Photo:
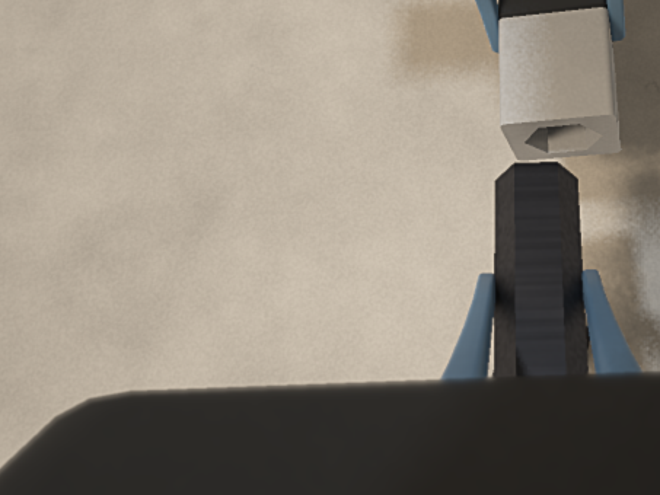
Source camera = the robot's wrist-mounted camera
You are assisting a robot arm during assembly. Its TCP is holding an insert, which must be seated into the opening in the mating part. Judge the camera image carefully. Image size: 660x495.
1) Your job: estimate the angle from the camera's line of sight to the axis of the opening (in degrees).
67.5 degrees
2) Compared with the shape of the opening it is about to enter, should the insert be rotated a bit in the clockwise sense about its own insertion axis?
No
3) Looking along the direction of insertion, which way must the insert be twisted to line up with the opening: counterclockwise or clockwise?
counterclockwise
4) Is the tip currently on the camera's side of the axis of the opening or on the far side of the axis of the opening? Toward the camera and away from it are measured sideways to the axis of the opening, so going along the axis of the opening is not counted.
Camera's side
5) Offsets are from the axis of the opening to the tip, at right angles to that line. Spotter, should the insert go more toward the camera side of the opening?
No
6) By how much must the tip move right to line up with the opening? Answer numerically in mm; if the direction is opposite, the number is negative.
5.6
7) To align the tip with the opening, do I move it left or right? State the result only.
Right
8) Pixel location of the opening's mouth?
(563, 139)
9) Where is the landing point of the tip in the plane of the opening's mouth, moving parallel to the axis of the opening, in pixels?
(534, 129)
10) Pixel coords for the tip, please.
(536, 179)
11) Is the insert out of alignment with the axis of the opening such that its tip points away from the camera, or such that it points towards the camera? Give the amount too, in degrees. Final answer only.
Away, 7.9 degrees
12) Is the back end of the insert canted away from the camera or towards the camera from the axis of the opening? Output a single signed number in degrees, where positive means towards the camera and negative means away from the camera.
7.9
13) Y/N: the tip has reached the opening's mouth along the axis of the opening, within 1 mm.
No
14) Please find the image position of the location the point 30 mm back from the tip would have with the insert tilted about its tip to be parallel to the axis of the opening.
(541, 338)
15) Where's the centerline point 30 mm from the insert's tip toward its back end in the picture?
(540, 333)
